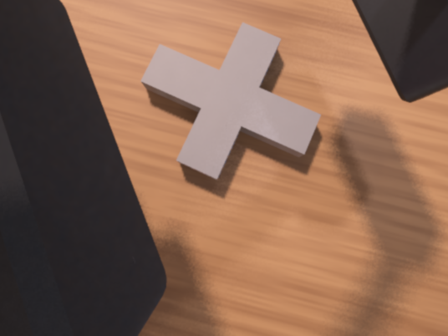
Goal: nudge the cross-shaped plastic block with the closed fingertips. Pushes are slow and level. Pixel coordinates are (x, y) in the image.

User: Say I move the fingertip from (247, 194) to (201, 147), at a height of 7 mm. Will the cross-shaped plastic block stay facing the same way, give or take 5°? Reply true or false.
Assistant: false
